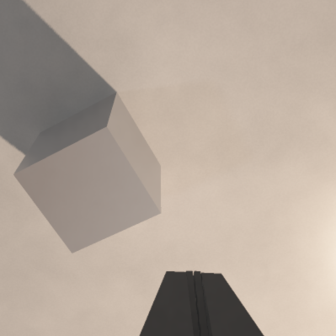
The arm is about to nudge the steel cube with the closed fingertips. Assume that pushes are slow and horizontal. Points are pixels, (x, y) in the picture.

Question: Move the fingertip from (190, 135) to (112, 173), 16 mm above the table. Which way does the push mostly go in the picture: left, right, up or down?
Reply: left

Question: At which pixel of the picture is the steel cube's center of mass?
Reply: (95, 169)

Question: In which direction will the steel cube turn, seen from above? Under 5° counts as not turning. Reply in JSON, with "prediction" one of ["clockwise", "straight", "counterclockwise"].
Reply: {"prediction": "clockwise"}
